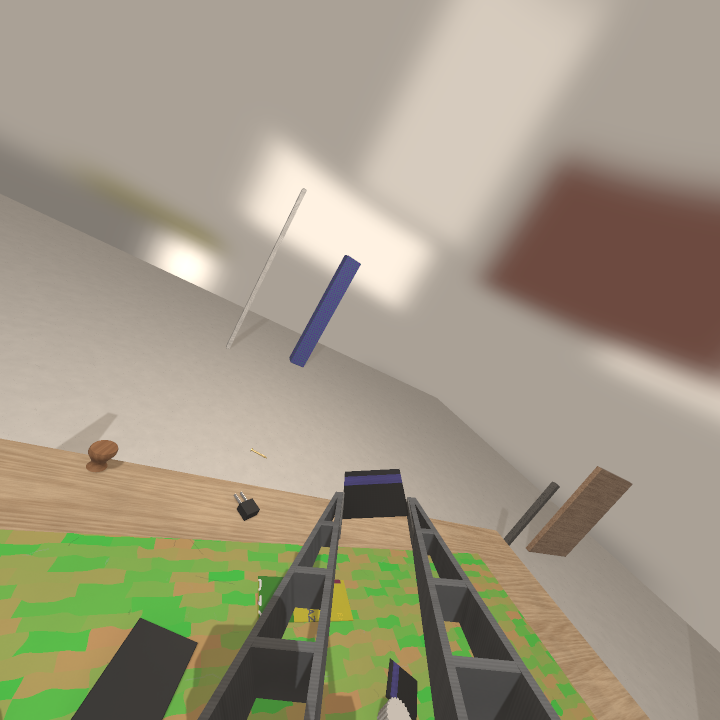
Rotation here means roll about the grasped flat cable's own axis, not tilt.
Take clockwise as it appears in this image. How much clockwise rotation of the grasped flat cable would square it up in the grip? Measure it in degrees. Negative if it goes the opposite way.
7
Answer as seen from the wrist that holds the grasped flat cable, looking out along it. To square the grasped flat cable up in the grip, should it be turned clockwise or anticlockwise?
Clockwise
